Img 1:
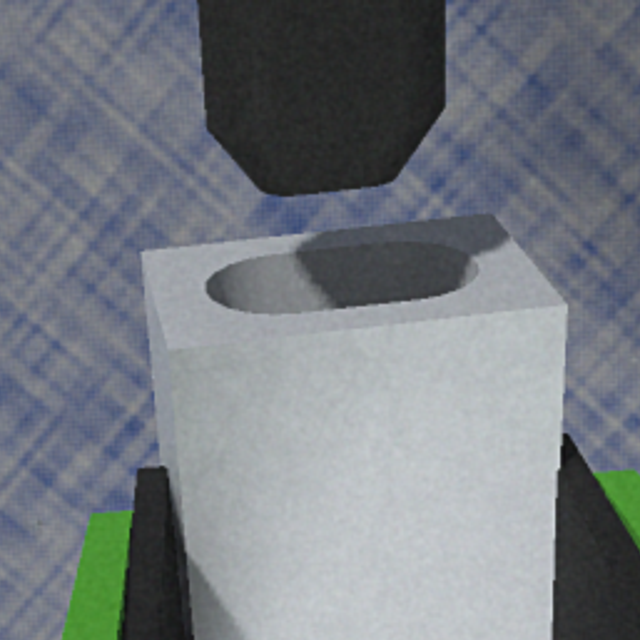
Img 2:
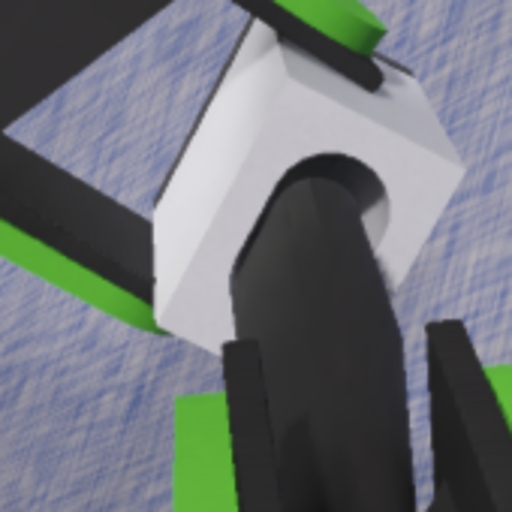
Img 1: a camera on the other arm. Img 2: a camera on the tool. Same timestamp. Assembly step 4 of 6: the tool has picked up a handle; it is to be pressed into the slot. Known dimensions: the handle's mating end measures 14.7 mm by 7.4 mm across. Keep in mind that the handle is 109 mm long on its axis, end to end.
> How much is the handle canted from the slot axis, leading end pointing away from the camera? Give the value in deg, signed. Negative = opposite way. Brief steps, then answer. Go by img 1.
Leading end at (327, 180)
10 mm back along its center line: (322, 13)
If it were straight, that would be at (322, 13)
The difference has a component of 0.0 px away from the camera
At about 4.04 px/mm, that's 0.0 / 4.04 = 0.0 mm
Its back end leans asin(0.0 / 10) = 0° that way
=> 0
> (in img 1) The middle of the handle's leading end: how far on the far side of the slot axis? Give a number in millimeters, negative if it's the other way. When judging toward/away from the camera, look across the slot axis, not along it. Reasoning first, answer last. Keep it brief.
Img 1: leading end at (327, 180), slot at (341, 276)
Img 2: leading end at (291, 245), slot at (309, 248)
Let g be the gap along the axis, d the offset away from img 1's camera, and s the offset to the right in img 1
s ≈ -0.7 mm
In img 1 it looks 5.8 mm out along the axis: 0.93 g + 0.36 d = 5.8
In img 2 it looks -0.6 mm out along the axis: 0.3 g + 0.76 d + 0.58 s = -0.6
Solving: g = 7.5 mm, d = -3.2 mm
=> -3.2
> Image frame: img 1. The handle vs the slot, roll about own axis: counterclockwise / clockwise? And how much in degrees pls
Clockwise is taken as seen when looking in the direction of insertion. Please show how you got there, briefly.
Across its leading end, its midline runs from (257, 188) to (396, 172)
Matched to the slot, that would run from (257, 188) to (396, 173)
So it's rolled about 1° counterclockwise
=> counterclockwise, 1°
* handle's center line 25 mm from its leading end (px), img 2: (314, 344)
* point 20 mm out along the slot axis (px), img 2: (327, 322)
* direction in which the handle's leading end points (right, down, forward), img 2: [-0.03, -0.42, 0.91]
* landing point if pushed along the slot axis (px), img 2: (286, 221)
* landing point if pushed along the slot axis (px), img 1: (331, 295)
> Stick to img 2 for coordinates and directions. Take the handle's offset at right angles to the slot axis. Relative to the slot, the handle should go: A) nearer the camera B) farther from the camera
B
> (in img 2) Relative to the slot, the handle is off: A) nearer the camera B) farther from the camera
A
